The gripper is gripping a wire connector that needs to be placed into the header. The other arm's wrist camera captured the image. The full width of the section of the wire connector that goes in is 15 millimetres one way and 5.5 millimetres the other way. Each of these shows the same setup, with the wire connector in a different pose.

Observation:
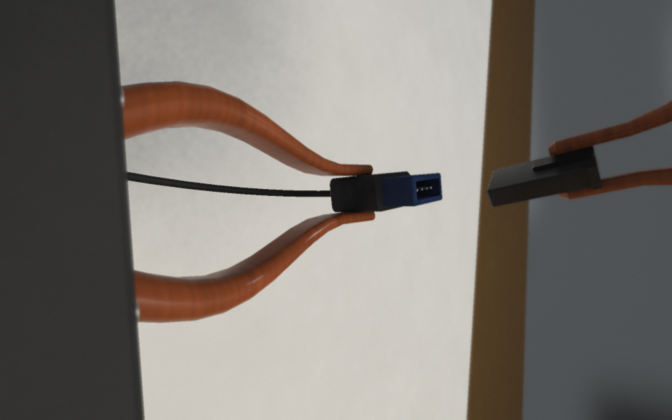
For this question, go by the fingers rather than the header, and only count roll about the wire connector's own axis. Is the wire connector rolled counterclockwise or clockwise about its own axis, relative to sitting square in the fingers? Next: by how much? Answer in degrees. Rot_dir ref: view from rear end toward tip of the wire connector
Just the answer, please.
Counterclockwise, 22°

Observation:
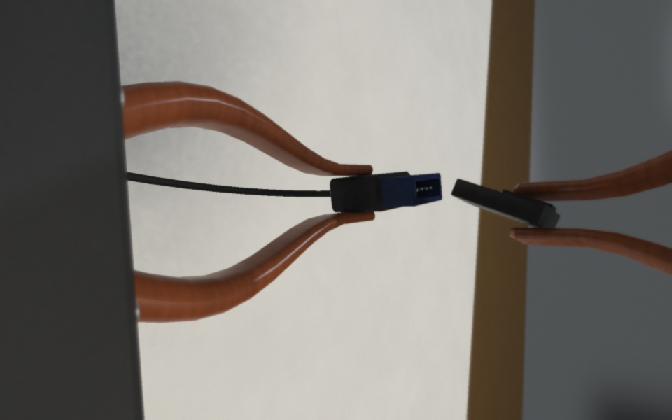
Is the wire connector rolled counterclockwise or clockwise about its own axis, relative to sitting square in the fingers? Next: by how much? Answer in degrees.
Counterclockwise, 4°
